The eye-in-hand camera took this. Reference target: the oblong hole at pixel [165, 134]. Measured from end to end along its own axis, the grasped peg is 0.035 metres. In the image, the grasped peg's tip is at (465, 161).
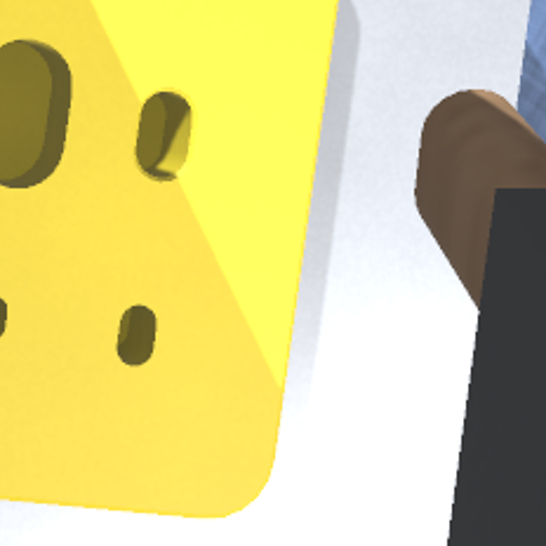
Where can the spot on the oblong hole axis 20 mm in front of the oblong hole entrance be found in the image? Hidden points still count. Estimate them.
(224, 144)

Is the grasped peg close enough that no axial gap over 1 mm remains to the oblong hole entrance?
No

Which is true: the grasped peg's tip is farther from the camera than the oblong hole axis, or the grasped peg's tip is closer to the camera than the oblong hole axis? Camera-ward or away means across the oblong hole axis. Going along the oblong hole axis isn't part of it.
Closer

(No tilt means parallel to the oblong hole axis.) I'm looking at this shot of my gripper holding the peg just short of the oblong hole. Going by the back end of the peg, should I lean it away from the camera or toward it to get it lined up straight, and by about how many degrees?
Away from the camera, 6.8°

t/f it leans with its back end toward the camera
true

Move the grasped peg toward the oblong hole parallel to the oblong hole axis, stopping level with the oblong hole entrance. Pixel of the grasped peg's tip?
(115, 112)

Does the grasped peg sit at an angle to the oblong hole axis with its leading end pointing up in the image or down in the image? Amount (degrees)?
Up, 22.2 deg

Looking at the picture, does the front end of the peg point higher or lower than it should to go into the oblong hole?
higher

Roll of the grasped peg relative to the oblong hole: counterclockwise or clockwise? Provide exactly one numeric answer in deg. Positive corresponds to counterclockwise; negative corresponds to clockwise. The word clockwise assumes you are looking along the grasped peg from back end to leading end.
10.4

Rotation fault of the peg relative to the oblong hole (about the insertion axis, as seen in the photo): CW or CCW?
CCW

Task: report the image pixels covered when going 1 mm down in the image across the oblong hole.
8.7

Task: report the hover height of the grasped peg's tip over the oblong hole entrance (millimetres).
79 mm
